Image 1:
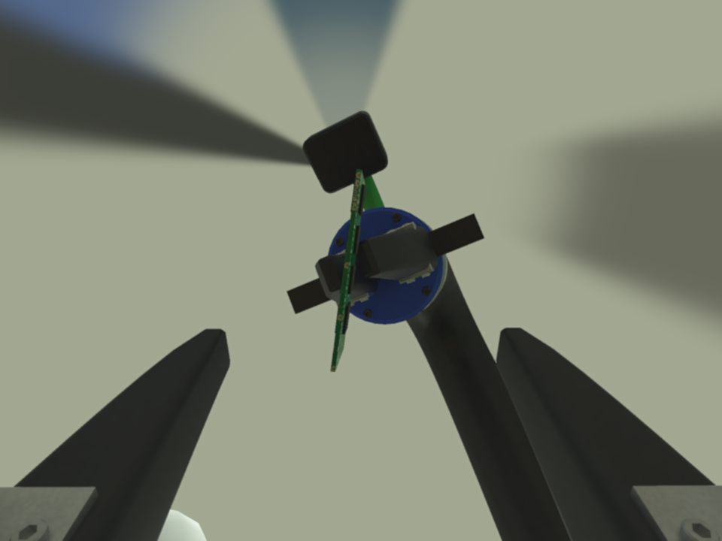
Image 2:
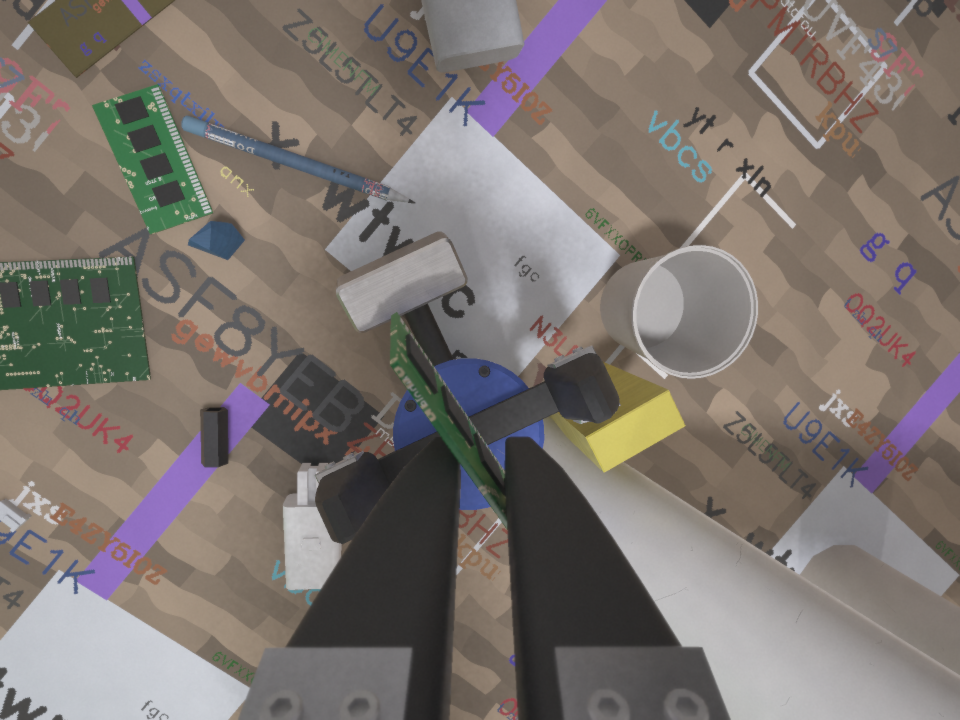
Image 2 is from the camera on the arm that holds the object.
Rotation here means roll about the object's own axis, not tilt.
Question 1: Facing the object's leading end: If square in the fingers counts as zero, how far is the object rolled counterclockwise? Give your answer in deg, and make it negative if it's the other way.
-30

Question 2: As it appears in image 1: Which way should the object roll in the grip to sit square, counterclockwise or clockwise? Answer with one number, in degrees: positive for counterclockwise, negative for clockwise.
30

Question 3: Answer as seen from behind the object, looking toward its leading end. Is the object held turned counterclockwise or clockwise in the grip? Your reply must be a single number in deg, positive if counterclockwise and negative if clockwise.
30

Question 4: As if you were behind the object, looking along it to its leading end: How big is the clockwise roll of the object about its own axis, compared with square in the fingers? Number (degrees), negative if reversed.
-30
